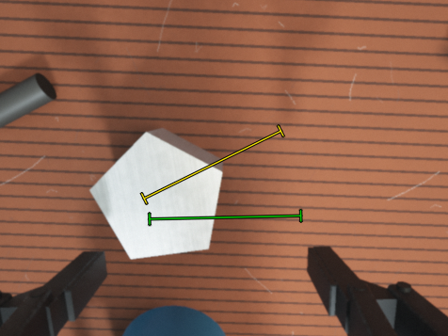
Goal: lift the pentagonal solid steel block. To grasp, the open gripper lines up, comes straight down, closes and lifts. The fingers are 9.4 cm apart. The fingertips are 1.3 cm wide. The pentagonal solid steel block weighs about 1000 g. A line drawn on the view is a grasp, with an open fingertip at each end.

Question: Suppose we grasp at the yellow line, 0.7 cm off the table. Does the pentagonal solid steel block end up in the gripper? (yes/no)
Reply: no
